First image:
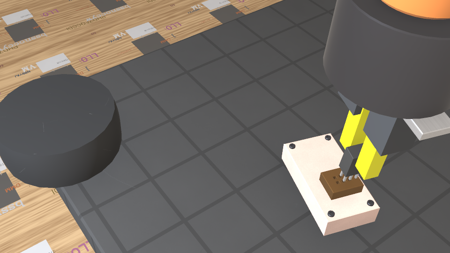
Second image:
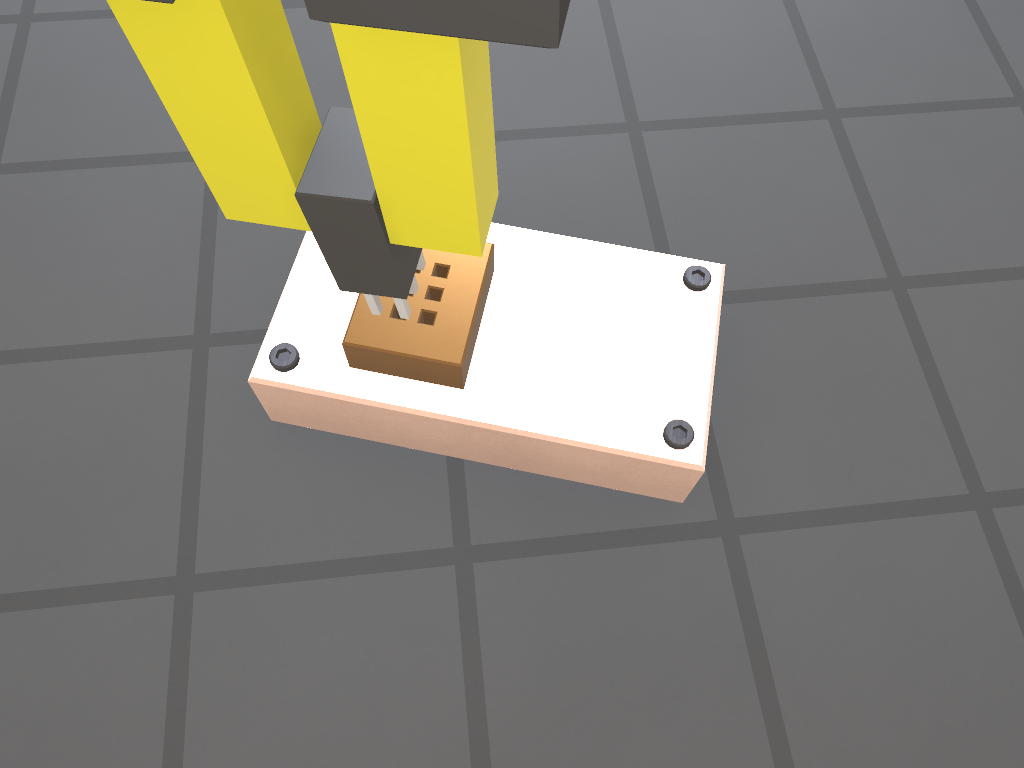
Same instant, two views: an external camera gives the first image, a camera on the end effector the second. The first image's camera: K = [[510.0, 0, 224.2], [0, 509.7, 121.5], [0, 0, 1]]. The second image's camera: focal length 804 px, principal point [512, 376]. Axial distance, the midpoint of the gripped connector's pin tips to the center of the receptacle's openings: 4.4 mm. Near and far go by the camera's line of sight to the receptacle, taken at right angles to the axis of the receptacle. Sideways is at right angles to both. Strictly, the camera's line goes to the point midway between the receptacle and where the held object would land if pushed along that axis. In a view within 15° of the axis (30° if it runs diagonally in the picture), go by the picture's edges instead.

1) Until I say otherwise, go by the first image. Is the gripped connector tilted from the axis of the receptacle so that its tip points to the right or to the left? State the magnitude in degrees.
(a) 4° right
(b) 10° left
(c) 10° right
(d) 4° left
d

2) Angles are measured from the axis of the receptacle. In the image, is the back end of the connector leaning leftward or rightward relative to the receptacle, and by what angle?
Rightward, 4°

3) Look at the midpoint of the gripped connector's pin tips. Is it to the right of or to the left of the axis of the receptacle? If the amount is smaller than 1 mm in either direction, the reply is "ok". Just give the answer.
right

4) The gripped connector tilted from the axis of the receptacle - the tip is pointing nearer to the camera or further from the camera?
further

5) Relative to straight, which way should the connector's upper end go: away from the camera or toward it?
Its upper end should go away from the camera.
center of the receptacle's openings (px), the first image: [342, 178]
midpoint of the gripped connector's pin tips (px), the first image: [348, 176]
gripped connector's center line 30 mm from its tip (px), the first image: [358, 153]
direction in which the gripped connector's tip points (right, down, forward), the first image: [-0.06, 0.64, 0.76]
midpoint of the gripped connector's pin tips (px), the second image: [399, 288]
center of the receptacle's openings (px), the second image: [420, 291]
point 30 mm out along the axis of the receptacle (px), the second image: [405, 180]
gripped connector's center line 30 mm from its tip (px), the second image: [357, 170]
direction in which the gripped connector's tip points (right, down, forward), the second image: [0.07, 0.46, 0.89]
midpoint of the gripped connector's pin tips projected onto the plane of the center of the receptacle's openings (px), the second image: [401, 301]
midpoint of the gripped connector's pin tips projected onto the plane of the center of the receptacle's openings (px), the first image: [347, 180]

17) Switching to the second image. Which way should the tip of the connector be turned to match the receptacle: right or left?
Left

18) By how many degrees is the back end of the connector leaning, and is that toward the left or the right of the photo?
6°, toward the left.
